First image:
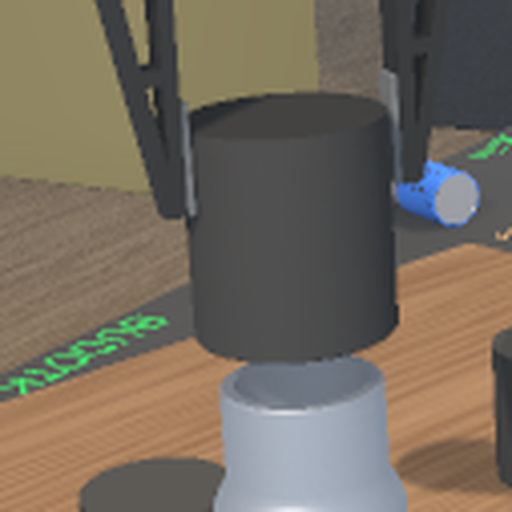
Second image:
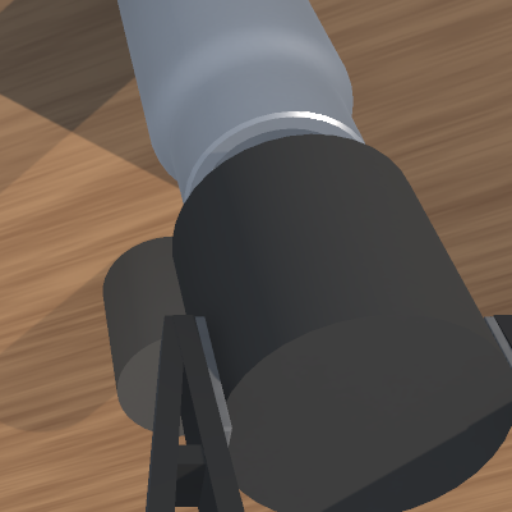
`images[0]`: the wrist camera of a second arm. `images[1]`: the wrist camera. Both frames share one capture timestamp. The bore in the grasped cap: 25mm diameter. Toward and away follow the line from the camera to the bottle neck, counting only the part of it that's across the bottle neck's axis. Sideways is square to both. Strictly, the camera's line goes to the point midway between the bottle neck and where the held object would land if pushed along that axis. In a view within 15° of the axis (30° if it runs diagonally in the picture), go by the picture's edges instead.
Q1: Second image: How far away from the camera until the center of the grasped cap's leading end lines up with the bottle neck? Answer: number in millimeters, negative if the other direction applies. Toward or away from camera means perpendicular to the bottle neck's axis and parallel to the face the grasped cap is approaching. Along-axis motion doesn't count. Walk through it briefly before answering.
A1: The second image: leading end at [292, 234], bottle neck at [279, 194]
The first image: leading end at [297, 328], bottle neck at [301, 379]
Let g be the gap along the axis, d the offset away from the second image's camera, and s the offset to the right in the second image
s ≈ -0.3 mm
In the second image it looks 5.0 mm out along the axis: 0.62 g + 0.79 d = 5.0
In the first image it looks 7.2 mm out along the axis: 0.94 g + 0.26 d - 0.24 s = 7.2
Solving: g = 7.4 mm, d = 0.5 mm
So: -0.5
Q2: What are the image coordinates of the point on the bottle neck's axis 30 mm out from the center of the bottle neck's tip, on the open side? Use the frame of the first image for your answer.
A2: [288, 174]
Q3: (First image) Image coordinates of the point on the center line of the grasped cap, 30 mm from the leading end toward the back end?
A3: [283, 120]
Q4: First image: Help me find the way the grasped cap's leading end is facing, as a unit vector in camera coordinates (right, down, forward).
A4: [0.05, 0.97, 0.22]
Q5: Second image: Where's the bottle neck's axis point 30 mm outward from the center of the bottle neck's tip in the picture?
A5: [343, 362]
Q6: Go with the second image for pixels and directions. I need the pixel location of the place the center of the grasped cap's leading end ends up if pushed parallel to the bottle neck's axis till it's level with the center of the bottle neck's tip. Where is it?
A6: [278, 198]
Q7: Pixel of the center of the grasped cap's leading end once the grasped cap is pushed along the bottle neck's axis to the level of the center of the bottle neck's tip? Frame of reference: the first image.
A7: [300, 378]
